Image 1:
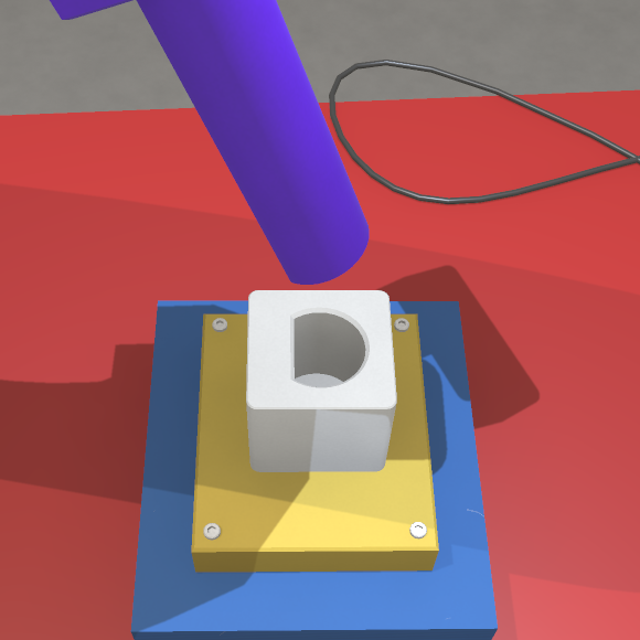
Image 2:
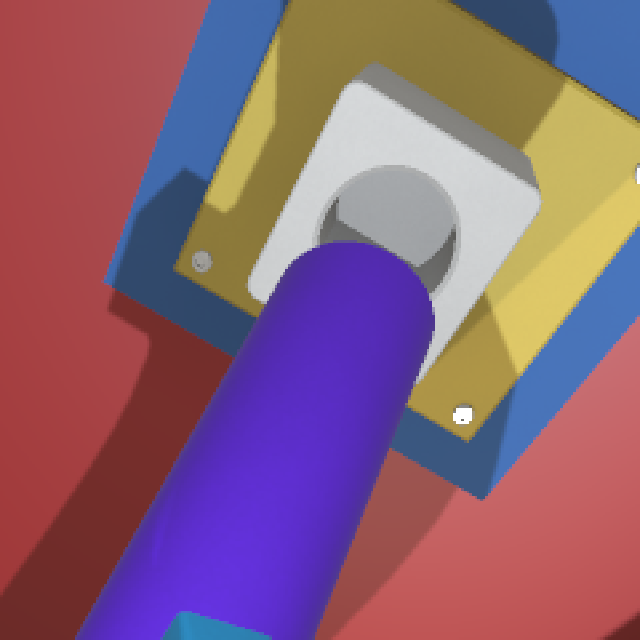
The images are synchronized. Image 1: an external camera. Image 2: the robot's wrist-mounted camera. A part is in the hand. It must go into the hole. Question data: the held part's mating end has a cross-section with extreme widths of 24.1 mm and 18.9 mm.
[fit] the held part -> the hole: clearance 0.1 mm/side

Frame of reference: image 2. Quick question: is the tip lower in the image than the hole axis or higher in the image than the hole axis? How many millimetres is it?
0 mm
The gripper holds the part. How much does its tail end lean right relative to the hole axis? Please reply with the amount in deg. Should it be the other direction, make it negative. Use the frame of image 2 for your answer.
-8
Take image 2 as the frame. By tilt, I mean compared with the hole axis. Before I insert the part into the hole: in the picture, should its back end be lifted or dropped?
Lifted
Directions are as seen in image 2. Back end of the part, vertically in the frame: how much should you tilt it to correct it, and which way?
18°, up
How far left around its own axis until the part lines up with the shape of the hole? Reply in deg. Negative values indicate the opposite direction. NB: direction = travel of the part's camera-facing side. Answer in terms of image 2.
1
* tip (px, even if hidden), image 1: (320, 246)
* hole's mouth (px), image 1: (320, 346)
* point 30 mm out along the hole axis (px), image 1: (324, 273)
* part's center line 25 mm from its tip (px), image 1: (284, 171)
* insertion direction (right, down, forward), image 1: [-0.02, 0.52, 0.86]
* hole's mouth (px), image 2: (384, 248)
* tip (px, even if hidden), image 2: (353, 315)
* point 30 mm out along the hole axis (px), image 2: (369, 296)
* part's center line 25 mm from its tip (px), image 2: (300, 426)
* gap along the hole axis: 38 mm
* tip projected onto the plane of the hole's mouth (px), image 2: (375, 250)
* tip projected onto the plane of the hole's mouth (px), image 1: (316, 342)
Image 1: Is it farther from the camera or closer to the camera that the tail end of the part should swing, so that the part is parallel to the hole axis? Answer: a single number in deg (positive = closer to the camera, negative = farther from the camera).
-1
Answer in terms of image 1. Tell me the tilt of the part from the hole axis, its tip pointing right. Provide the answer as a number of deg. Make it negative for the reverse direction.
20
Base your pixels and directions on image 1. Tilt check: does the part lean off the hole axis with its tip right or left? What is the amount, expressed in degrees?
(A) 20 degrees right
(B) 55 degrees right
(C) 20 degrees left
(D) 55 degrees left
A
